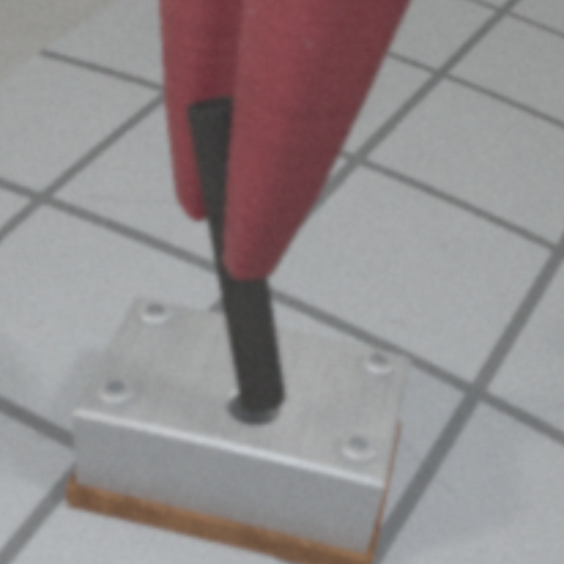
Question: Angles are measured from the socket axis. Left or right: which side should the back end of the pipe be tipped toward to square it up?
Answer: Right
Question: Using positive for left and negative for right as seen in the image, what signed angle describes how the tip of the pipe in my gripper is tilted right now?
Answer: -14°
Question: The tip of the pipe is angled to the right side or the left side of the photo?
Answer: It is angled to the right side.
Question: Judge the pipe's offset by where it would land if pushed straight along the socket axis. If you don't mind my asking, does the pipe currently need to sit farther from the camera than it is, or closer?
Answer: farther
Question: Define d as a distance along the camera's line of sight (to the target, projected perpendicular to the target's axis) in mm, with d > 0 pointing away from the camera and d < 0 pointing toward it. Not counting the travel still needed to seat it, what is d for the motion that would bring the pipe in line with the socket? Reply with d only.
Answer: 6
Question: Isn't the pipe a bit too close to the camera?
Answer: Yes
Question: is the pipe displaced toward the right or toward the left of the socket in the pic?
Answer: toward the right
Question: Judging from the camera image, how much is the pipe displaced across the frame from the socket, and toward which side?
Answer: 1 mm toward the right
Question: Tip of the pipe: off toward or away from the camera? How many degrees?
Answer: Toward, 10°
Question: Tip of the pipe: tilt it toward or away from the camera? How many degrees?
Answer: Away, 10°
